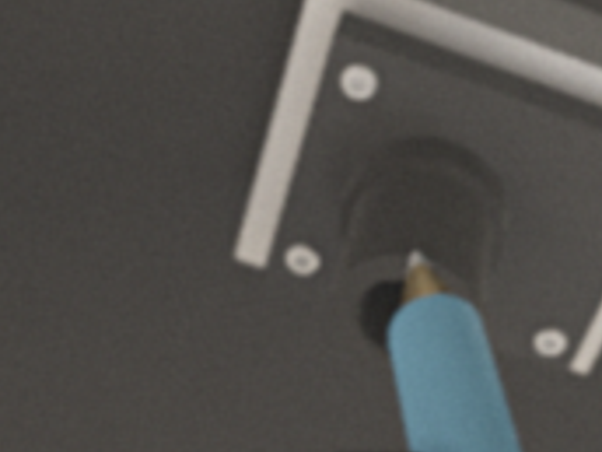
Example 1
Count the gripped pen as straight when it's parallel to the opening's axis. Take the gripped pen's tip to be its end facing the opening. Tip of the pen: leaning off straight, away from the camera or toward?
Away
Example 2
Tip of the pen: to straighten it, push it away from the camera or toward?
Toward
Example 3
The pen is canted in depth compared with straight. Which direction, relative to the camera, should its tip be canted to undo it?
Toward the camera
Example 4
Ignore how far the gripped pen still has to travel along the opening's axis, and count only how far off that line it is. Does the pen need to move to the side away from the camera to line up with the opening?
Yes
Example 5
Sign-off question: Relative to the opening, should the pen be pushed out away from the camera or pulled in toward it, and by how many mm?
Out away from the camera, 16.4 mm
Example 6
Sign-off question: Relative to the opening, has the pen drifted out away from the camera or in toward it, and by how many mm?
In toward the camera, 16.4 mm
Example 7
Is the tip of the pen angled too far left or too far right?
Too far left
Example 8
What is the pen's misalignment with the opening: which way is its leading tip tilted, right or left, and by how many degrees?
Left, 13 degrees
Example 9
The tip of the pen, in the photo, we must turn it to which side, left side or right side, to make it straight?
right
